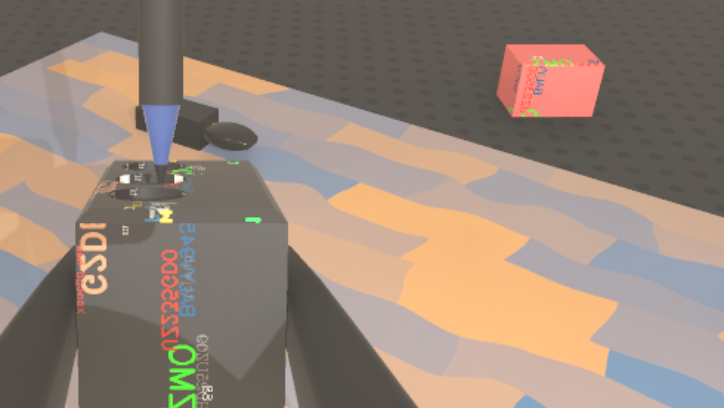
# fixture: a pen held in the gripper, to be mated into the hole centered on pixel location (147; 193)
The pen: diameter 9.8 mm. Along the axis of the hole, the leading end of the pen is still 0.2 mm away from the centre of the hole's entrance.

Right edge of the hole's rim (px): [187, 193]
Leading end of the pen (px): [160, 183]
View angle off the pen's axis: 81.3°

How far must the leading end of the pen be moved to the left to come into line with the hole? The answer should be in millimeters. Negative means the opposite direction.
3

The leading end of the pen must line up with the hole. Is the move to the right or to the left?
Left
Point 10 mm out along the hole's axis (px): [147, 146]
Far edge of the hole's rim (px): [147, 187]

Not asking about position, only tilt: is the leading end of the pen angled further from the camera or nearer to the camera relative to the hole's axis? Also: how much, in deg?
0.7° nearer

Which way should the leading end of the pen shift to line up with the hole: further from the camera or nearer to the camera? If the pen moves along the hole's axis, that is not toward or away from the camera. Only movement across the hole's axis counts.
Nearer

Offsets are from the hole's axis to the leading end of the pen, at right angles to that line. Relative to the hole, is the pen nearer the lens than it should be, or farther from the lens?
Farther
